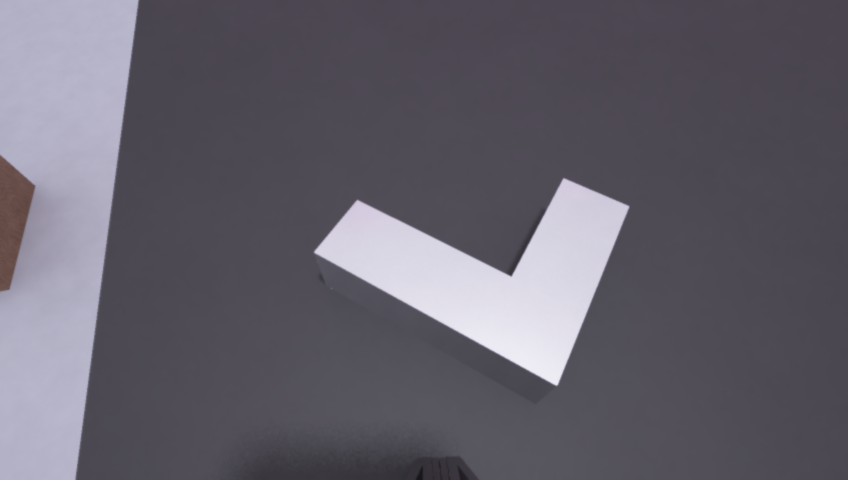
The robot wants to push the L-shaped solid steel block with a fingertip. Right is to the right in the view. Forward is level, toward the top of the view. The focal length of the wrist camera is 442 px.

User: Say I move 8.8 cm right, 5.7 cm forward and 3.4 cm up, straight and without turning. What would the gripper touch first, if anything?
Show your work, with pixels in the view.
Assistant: Path of the gripper's tip: [438, 478] to [703, 279]
Height above the table: 0.7 cm to 4.1 cm
After 3.7 cm, a finger hits the L-shaped solid steel block at [550, 388].
Answer: The L-shaped solid steel block

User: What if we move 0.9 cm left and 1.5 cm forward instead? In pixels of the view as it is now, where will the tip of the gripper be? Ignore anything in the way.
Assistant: [413, 428]
